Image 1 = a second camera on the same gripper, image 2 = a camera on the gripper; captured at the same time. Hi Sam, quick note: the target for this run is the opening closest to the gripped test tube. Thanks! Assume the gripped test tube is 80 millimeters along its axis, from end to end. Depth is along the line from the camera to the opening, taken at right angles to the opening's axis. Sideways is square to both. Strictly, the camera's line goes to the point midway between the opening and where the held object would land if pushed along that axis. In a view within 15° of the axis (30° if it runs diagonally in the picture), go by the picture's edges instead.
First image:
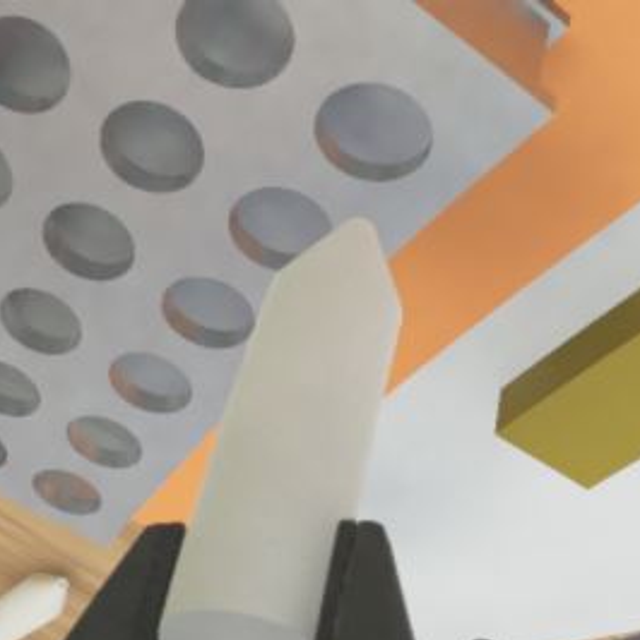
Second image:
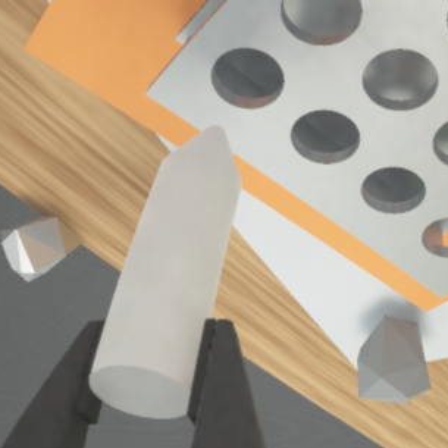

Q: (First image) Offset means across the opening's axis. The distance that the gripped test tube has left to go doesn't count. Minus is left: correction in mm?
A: -3.6 mm

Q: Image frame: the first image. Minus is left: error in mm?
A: 3.6 mm

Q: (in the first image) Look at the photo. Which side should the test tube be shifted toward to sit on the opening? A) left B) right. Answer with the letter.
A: A
